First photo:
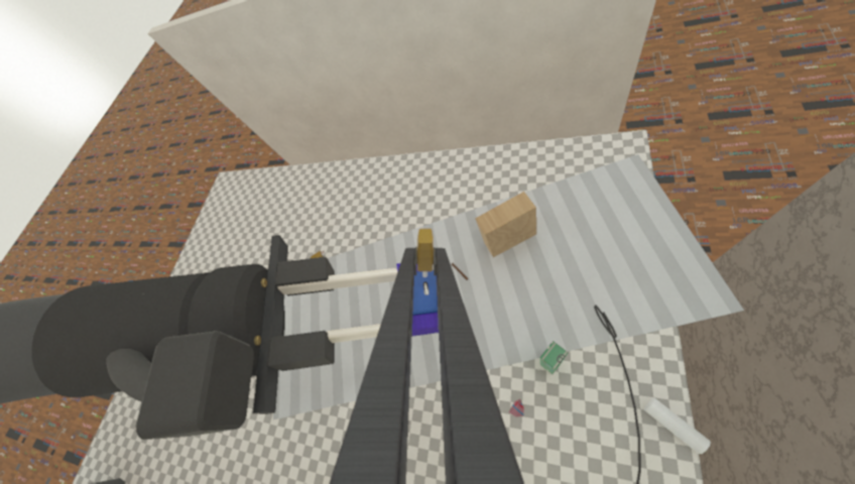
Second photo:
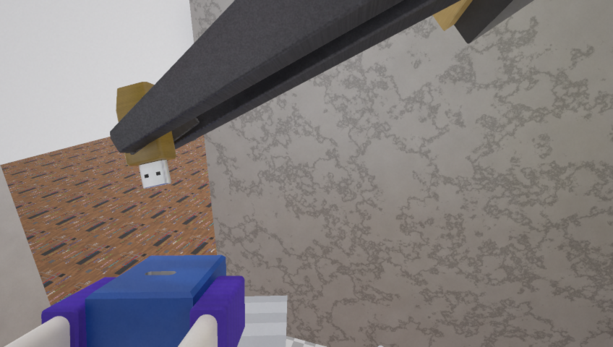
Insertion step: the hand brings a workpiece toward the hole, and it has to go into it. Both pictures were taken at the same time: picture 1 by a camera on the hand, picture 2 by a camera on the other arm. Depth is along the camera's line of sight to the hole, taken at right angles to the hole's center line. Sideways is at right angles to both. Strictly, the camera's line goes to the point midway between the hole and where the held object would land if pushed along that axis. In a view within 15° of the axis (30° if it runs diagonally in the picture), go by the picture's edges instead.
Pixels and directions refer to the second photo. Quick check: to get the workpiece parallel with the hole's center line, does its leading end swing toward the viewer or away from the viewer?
away
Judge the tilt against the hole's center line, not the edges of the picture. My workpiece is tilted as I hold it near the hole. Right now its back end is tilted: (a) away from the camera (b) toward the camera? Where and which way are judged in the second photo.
a
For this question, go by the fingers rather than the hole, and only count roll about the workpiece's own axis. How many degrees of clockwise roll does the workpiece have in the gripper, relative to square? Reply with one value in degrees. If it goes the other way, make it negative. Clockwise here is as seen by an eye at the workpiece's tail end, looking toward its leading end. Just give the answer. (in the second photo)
0
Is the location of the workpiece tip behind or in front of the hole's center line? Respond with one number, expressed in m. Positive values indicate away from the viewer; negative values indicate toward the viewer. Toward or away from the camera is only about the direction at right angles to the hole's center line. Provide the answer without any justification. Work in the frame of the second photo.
0.000
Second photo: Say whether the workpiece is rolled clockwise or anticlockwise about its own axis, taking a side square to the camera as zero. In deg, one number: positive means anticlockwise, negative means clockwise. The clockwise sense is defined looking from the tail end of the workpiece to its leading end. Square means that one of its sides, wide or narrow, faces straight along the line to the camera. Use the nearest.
-34
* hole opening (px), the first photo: (426, 288)
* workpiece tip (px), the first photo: (425, 271)
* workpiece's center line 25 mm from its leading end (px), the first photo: (425, 240)
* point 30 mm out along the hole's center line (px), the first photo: (425, 267)
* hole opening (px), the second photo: (160, 273)
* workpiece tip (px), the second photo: (157, 186)
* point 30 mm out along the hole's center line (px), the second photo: (157, 169)
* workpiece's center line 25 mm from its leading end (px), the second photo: (140, 100)
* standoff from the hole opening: 0.025 m
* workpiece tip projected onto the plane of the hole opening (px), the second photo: (160, 273)
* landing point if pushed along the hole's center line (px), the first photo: (425, 288)
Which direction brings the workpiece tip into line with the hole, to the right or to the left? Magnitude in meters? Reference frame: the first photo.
0.000 m
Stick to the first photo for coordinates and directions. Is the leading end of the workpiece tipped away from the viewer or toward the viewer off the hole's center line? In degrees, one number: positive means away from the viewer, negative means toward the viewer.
-11
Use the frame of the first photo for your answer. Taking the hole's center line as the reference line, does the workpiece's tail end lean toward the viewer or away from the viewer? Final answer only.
away
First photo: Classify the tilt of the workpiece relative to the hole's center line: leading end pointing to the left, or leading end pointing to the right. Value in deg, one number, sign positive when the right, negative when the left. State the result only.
-1
